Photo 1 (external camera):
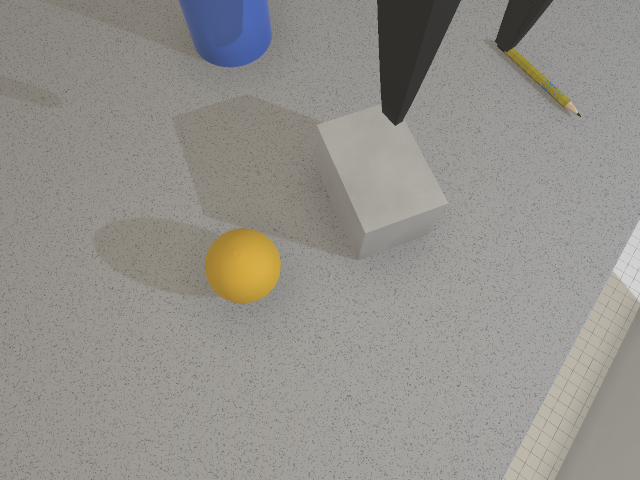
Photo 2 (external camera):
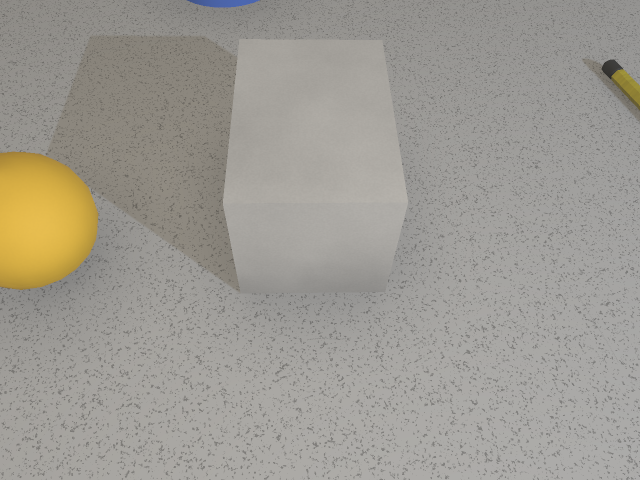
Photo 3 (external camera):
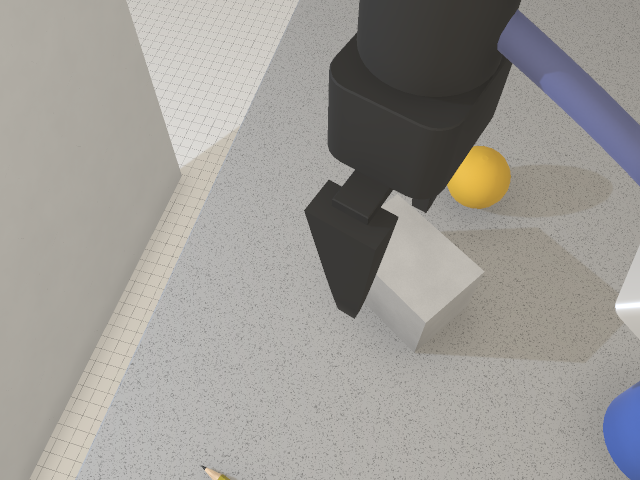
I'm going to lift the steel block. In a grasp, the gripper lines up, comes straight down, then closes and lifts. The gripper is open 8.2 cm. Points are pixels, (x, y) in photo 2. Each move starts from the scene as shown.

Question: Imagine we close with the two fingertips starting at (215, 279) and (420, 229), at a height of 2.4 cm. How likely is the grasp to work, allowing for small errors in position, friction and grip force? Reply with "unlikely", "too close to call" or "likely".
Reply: unlikely

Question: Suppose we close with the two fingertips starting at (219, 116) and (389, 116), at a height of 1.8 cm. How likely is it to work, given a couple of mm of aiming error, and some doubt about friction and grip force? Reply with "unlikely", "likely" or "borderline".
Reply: unlikely
